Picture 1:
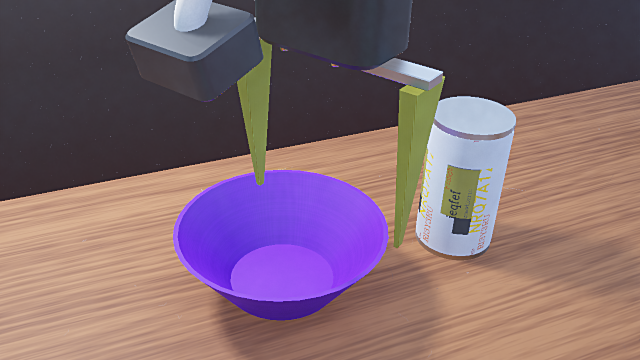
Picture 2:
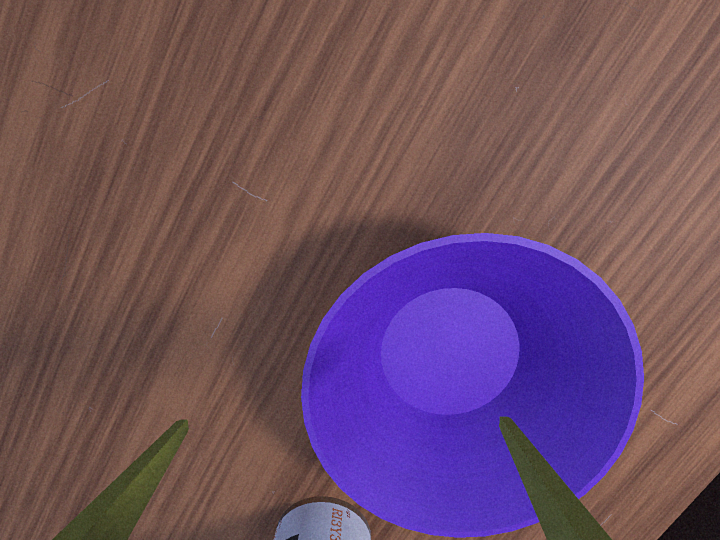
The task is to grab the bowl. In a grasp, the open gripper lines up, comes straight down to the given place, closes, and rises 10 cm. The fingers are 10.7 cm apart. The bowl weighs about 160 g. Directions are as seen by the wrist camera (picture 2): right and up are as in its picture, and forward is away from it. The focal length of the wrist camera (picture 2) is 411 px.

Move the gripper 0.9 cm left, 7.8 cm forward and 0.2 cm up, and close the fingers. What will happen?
It swings in the fingers, since they grip too far from its center of mass.

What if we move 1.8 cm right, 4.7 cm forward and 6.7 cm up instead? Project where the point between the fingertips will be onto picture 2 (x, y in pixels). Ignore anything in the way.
[386, 239]

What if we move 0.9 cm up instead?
[342, 396]
